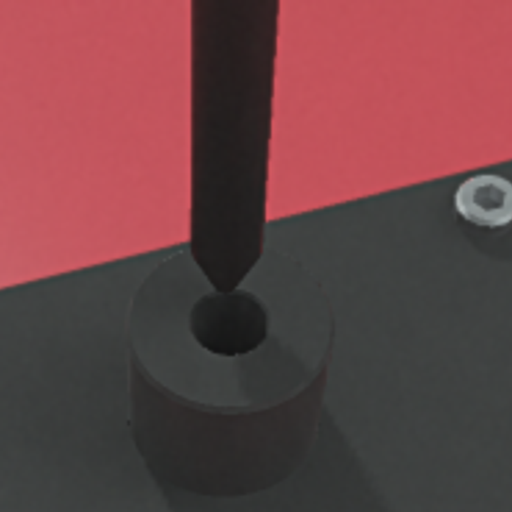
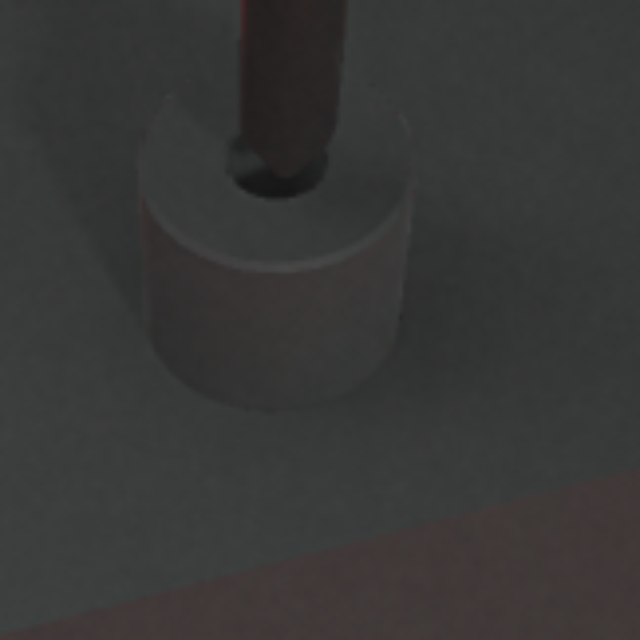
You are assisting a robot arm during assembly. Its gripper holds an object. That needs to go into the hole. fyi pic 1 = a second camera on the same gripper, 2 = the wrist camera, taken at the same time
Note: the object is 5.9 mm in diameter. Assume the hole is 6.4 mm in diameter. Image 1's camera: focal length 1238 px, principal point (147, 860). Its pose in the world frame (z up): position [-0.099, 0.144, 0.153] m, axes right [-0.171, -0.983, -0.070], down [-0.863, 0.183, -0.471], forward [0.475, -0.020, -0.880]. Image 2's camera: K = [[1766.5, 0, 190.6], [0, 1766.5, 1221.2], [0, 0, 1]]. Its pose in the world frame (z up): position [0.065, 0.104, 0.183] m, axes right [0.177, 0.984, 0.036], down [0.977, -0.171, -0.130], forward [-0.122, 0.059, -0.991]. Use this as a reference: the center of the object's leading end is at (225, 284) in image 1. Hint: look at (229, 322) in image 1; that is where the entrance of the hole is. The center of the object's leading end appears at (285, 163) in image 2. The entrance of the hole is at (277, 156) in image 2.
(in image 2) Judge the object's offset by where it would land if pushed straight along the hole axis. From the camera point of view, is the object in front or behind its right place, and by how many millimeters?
In front, 2.3 mm

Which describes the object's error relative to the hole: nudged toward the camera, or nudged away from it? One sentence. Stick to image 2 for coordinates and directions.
It's nudged toward the camera.

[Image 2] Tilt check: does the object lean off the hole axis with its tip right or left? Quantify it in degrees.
0.8° left

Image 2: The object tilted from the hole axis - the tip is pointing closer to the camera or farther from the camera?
Farther

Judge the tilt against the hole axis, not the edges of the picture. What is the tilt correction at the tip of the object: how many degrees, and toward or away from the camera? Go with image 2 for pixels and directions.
8.0° toward the camera
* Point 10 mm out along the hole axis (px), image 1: (236, 226)
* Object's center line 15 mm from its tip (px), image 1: (231, 106)
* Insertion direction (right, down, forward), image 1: [0.02, 0.31, 0.95]
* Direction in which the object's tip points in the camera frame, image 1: [0.03, 0.44, 0.90]
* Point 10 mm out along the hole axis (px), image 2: (282, 2)
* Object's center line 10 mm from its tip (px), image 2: (293, 27)
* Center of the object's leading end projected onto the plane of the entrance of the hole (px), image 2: (284, 186)
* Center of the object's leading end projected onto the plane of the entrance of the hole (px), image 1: (224, 298)
